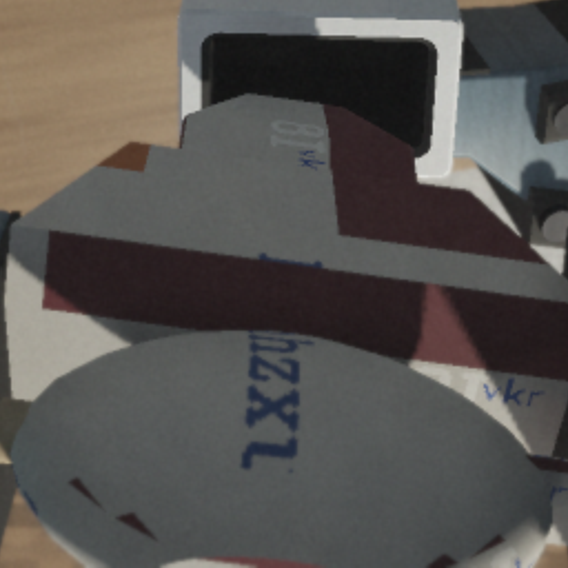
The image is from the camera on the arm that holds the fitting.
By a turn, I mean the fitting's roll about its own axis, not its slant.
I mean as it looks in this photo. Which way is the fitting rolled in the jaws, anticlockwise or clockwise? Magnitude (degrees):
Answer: Clockwise, 8°
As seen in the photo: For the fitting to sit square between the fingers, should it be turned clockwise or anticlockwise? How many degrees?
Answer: Anticlockwise, 8°
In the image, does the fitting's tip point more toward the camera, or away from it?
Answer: Away
